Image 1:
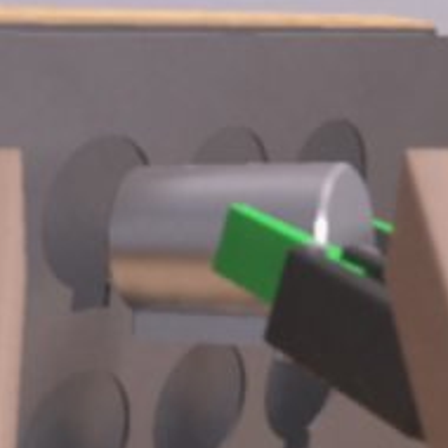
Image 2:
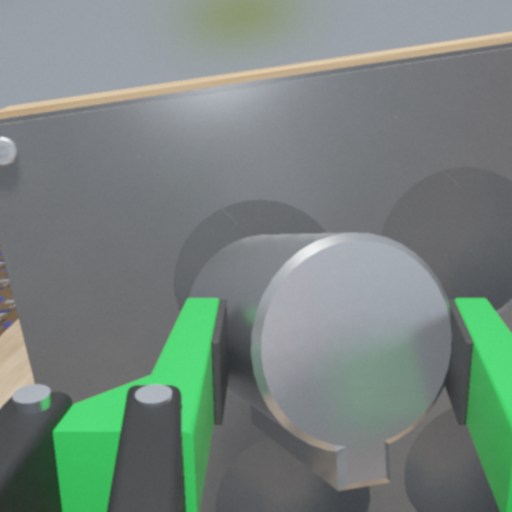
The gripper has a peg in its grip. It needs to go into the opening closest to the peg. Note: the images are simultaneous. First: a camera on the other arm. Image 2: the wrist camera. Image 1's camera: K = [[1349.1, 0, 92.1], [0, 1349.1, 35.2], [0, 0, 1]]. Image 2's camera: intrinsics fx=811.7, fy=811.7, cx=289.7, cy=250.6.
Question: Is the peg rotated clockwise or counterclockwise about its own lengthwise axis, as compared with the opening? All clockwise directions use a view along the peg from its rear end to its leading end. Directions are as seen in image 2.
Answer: clockwise
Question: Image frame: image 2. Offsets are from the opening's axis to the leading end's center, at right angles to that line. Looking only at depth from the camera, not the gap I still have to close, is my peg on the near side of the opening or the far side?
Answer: It's on the far side.
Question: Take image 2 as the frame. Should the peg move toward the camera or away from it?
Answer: toward
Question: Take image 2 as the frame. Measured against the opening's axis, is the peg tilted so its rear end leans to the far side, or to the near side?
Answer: near side
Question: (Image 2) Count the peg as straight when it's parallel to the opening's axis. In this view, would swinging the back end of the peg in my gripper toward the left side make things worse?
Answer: No
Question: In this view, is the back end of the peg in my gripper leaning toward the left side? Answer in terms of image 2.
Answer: No
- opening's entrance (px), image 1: (100, 213)
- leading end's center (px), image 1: (139, 239)
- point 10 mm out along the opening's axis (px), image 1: (129, 222)
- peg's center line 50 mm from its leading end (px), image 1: (343, 242)
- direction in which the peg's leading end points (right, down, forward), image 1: [-0.86, 0.07, 0.50]
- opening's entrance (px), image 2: (258, 282)
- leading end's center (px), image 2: (264, 314)
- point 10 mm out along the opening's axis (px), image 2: (261, 295)
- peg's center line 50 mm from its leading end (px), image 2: (355, 342)
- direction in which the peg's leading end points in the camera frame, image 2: [-0.32, -0.01, 0.95]
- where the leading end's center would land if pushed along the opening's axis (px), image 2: (260, 294)
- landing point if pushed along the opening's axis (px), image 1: (98, 225)
